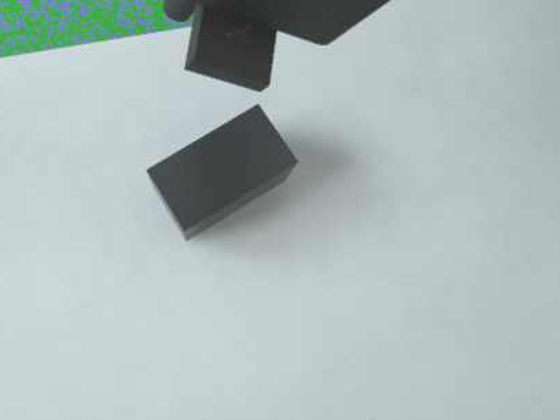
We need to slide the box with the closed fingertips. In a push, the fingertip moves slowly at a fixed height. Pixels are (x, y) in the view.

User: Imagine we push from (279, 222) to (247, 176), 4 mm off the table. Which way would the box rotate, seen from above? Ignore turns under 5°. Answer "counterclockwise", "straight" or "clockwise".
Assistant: counterclockwise
